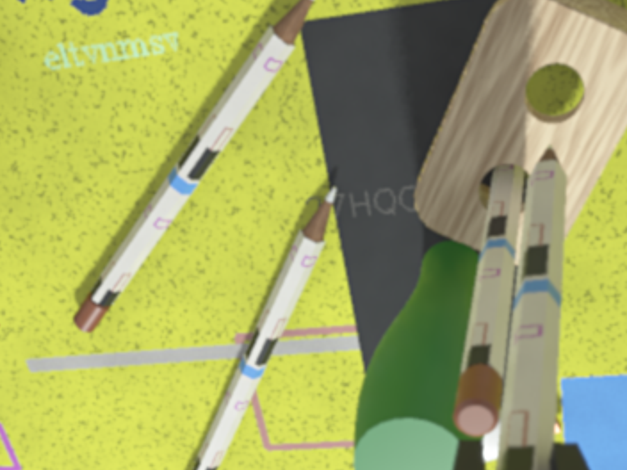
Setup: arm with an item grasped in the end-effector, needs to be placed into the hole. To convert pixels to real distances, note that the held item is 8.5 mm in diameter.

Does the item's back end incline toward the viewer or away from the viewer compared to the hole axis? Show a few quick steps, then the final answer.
Leading end at [550, 145]
50 mm back along its center line: [541, 247]
If it were straight, that would be at [544, 238]
The difference has a component of 8.7 px away from the viewer
At about 4.79 px/mm, that's 8.7 / 4.79 = 1.8 mm
Its back end leans asin(1.8 / 50) = 2° that way, so its leading end points toward the viewer
=> Away
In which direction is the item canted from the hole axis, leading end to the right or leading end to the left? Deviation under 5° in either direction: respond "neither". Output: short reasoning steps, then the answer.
Leading end at [550, 145]
50 mm back along its center line: [541, 247]
If it were straight, that would be at [544, 238]
The difference has a component of 2.2 px to the left
At about 5.2 px/mm, that's 2.2 / 5.2 = 0.4 mm
Its back end leans asin(0.4 / 50) = 0° that way
=> neither
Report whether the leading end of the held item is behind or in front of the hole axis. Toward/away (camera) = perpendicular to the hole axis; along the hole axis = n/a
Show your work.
Leading end at [550, 145], hole at [554, 93]
Gap along the axis ≈ 26.6 mm
Pushed straight in, it lands at [552, 107]
Its miss has a component of 13.6 px away from the viewer
Scale that way ≈ 4.1 px/mm
Offset = 13.6 / 4.1 = 3.3 mm
=> Behind
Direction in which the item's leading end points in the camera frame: [0.18, -0.65, 0.73]
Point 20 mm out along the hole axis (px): [552, 121]
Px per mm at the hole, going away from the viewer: 4.1
